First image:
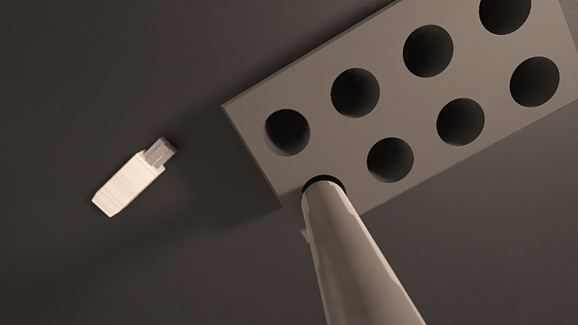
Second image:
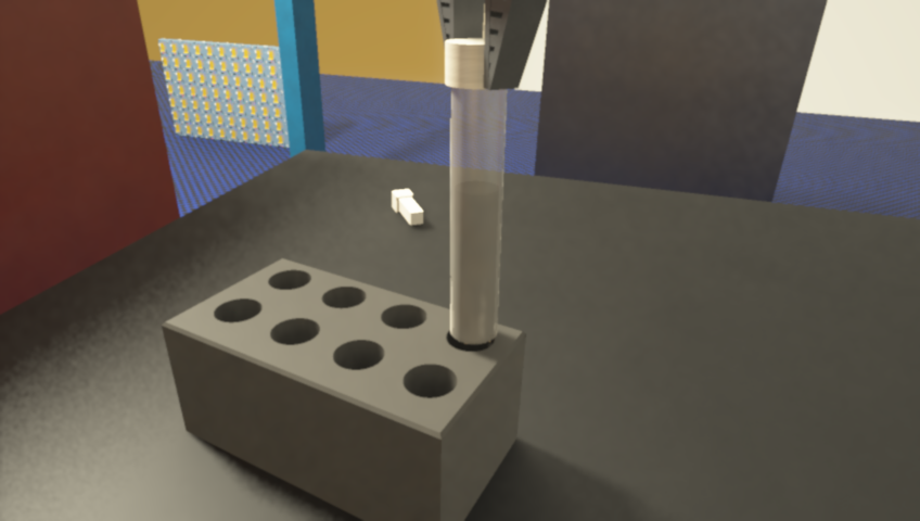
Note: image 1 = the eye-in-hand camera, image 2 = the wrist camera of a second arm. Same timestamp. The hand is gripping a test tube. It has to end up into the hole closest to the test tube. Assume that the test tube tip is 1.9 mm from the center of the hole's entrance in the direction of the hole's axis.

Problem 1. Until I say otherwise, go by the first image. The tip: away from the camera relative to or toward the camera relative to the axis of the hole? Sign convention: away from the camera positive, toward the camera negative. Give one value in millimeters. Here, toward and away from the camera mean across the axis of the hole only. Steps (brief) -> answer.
The first image: tip at (323, 201), hole at (323, 196)
The second image: tip at (473, 333), hole at (470, 337)
Let g be the gap along the axis, d the offset away from the first image's camera, and s the offset to the right in the first image
s ≈ -0.7 mm
In the first image it looks 1.8 mm out along the axis: 0.35 g + 0.94 d + 0.01 s = 1.8
In the second image it looks 1.9 mm out along the axis: 0.83 g + 0.44 d + 0.35 s = 1.9
Solving: g = 2.0 mm, d = 1.2 mm
So: 1.2
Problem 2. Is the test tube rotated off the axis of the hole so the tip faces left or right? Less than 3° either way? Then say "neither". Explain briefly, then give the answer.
Tip at (323, 201)
50 mm back along its center line: (347, 259)
If it were straight, that would be at (340, 259)
The difference has a component of 6.0 px right
At about 3.35 px/mm, that's 6.0 / 3.35 = 1.8 mm
Its tail end leans asin(1.8 / 50) = 2° that way, so its tip points left
So: neither
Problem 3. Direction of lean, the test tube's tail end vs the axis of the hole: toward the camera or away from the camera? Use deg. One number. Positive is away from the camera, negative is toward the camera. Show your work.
If it were straight, the test tube would be seen about 21° from end-on
It's seen about 22° from end-on
Its tail end leans 22 - 21 = 1° away from the camera, so its tip points toward the camera
So: 1
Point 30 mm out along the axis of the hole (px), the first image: (332, 224)
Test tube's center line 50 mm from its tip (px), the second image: (476, 222)
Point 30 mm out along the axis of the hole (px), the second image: (472, 274)
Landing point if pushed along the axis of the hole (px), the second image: (473, 337)
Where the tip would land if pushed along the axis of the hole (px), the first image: (322, 199)
